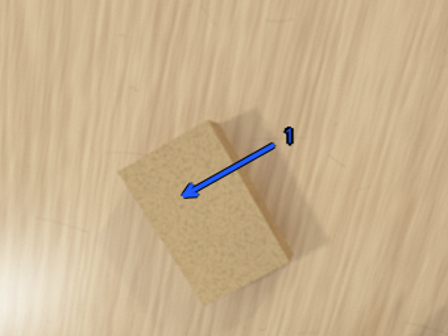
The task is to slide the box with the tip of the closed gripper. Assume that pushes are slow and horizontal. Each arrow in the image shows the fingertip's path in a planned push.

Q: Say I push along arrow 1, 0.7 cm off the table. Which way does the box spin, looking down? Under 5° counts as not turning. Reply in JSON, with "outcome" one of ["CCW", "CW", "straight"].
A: {"outcome": "CCW"}
